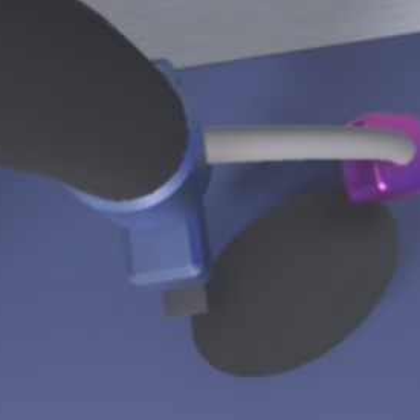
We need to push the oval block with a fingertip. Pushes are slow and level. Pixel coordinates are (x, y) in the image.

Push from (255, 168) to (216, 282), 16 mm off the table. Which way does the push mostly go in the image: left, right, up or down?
down

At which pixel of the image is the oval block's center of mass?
(295, 283)

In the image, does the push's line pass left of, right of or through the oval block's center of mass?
Left of it

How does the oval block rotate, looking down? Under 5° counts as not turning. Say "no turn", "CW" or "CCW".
CCW
